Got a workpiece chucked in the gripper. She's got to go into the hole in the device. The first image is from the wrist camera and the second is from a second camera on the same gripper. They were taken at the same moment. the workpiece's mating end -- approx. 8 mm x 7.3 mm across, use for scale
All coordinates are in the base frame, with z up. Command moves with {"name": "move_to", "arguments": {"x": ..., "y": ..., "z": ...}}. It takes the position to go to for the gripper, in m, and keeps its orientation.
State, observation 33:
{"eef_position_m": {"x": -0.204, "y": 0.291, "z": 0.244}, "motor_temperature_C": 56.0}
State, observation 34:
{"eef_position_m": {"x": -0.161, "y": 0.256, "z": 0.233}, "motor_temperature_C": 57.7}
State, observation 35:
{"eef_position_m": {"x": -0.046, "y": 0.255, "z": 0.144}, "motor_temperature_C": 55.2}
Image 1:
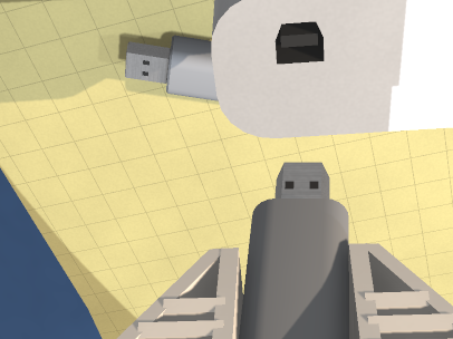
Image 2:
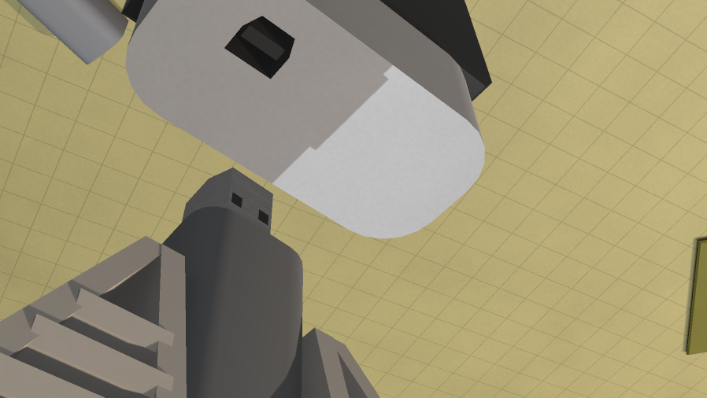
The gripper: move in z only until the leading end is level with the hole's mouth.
{"name": "move_to", "arguments": {"x": -0.046, "y": 0.255, "z": 0.111}}
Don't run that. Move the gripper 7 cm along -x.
{"name": "move_to", "arguments": {"x": -0.116, "y": 0.255, "z": 0.144}}
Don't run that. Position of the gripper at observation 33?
{"x": -0.204, "y": 0.291, "z": 0.244}
